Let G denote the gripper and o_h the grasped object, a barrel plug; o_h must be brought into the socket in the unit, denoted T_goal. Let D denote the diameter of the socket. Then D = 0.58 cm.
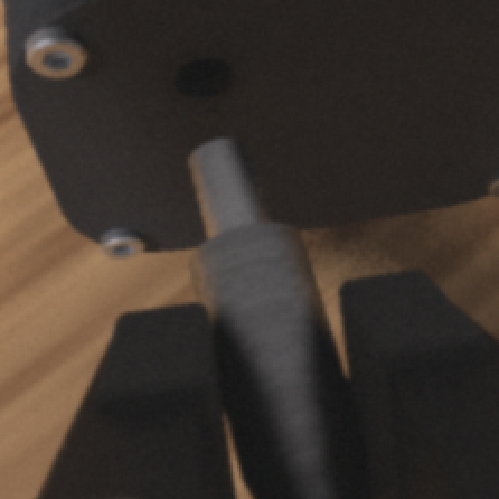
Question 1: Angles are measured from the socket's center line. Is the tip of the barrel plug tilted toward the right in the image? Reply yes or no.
no
